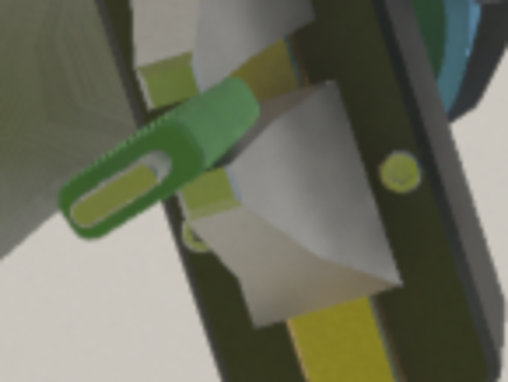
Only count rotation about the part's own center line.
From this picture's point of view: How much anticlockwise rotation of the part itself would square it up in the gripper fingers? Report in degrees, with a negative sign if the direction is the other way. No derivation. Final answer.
-14.7
